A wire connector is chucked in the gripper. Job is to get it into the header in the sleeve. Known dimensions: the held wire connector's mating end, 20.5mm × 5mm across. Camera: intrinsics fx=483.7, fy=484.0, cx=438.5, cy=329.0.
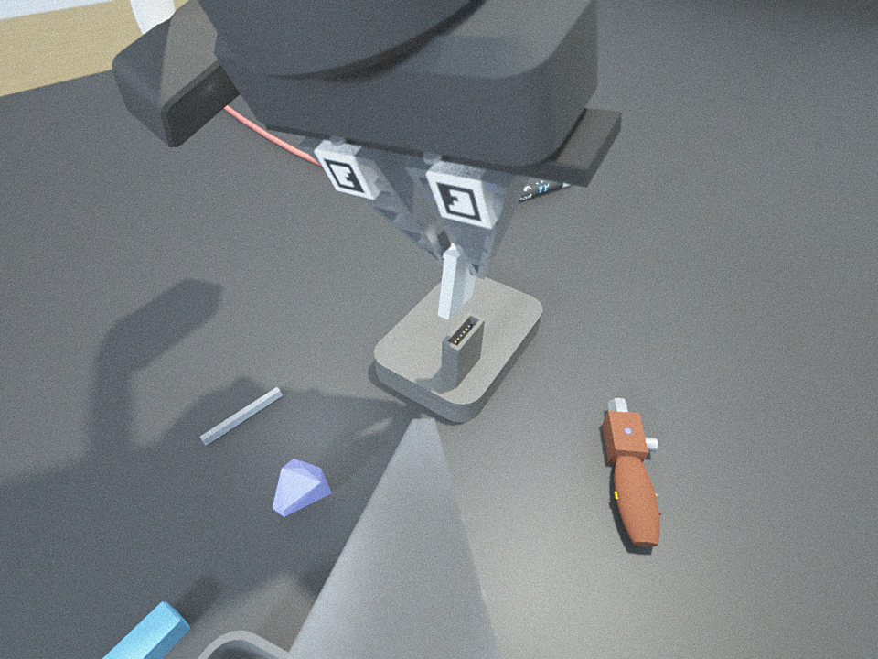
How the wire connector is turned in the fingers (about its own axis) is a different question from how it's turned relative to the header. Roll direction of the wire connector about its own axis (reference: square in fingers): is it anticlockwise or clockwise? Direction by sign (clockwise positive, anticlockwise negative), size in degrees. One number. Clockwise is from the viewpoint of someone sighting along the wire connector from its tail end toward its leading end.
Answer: -4

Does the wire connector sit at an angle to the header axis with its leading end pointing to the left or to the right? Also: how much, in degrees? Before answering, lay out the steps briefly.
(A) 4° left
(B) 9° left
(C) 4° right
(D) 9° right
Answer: Leading end at [455, 305]
20 mm back along its center line: [461, 265]
If it were straight, that would be at [457, 268]
The difference has a component of 3.5 px to the right
At about 2.55 px/mm, that's 3.5 / 2.55 = 1.4 mm
Its tail end leans asin(1.4 / 20) = 4° that way, so its leading end points to the left
=> A

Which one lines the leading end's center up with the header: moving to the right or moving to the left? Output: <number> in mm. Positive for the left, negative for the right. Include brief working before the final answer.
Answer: Leading end at [455, 305], header at [464, 330]
Gap along the axis ≈ 24.6 mm
Pushed straight in, it lands at [453, 345]
Its miss has a component of 9.7 px to the left
Scale that way ≈ 2.16 px/mm
Offset = 9.7 / 2.16 = 4.5 mm
=> -4.5

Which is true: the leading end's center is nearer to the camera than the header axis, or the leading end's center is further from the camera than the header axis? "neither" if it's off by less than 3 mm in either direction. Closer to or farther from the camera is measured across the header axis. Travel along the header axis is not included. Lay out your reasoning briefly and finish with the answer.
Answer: Leading end at [455, 305], header at [464, 330]
Gap along the axis ≈ 24.6 mm
Pushed straight in, it lands at [453, 345]
Its miss has a component of 16.3 px nearer to the camera
Scale that way ≈ 1.56 px/mm
Offset = 16.3 / 1.56 = 10.4 mm
=> Nearer

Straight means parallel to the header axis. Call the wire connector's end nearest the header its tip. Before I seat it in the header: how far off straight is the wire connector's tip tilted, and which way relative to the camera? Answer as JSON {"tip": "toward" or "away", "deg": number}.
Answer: {"tip": "toward", "deg": 5}

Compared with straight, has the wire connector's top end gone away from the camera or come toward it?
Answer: Away
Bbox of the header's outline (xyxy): [447, 315, 479, 345]
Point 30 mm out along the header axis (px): [467, 280]
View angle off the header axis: 45°
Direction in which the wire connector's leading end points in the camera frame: [-0.09, 0.76, 0.64]
